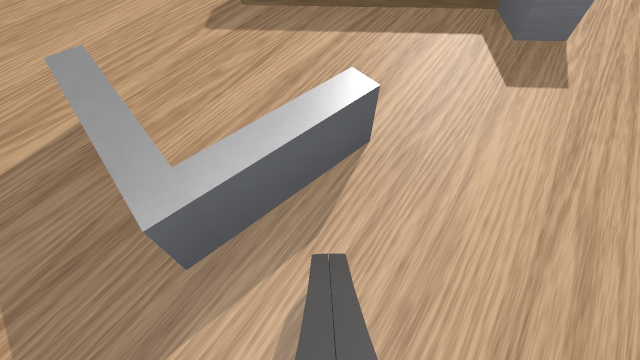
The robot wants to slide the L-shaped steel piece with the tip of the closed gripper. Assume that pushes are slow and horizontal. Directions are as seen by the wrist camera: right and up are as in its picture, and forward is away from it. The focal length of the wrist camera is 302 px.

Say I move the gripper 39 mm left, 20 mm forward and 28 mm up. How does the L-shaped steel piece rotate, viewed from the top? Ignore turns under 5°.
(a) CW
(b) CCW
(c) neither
c

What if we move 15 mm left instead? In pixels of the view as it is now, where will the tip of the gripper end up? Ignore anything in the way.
(282, 261)

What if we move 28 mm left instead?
(243, 261)

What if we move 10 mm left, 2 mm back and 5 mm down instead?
(297, 280)
